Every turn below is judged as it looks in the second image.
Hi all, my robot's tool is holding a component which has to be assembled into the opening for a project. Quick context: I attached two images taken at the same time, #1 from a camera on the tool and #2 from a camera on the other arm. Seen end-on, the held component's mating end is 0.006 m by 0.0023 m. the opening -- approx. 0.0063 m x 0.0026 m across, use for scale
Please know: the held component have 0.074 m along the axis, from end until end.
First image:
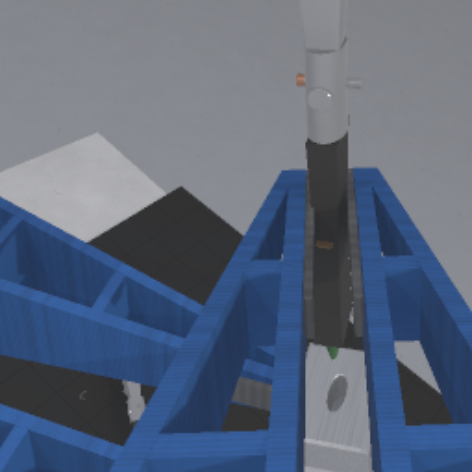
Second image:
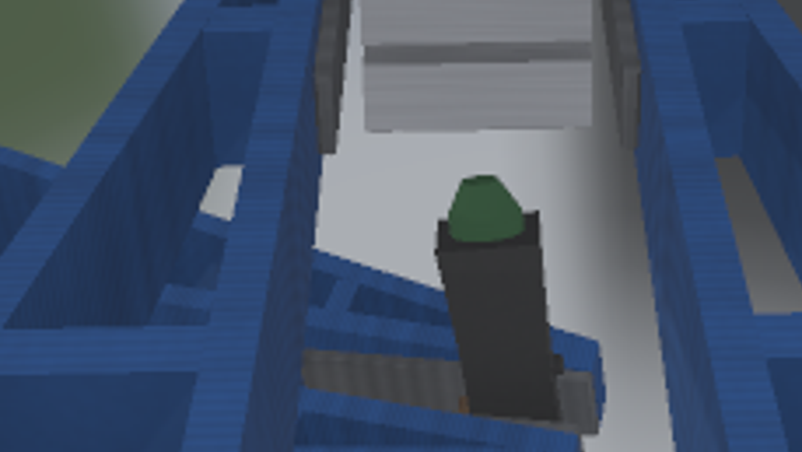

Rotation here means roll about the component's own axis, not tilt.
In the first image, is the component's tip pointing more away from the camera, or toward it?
away
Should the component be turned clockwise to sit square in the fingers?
yes
